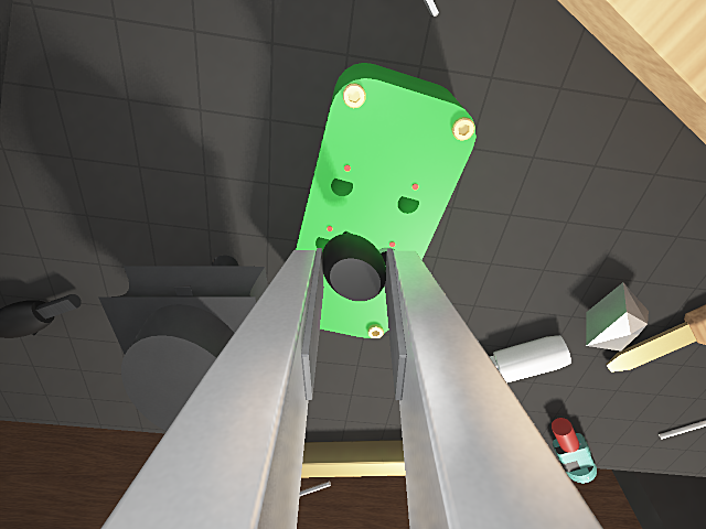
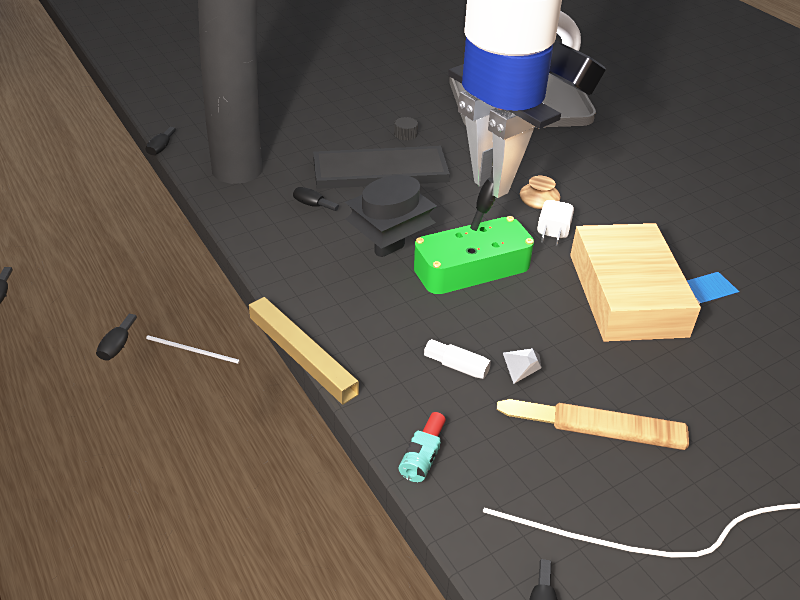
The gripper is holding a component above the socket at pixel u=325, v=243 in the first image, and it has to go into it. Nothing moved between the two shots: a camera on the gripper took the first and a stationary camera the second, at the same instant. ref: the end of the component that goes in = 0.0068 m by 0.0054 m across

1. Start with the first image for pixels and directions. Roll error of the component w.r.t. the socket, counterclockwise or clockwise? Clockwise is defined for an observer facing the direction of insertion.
clockwise

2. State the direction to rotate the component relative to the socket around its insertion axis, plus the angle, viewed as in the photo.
counterclockwise, 13°

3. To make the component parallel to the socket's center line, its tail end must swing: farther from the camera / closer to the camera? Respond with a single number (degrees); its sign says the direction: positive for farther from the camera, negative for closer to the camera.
+20

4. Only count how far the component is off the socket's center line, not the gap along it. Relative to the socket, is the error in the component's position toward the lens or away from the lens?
Toward the lens
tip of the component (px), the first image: [350, 239]
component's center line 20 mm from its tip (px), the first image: [352, 254]
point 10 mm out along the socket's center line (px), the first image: [323, 259]
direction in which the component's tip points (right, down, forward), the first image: [-0.04, -0.25, 0.97]
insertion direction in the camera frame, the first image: [0.00, -0.57, 0.82]
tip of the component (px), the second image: [473, 228]
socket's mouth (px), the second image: [459, 235]
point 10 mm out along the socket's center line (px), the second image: [460, 225]
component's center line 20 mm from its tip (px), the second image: [482, 207]
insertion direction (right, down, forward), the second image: [-0.03, 0.74, 0.67]
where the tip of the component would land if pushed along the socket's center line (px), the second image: [472, 237]
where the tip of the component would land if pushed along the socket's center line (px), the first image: [351, 226]
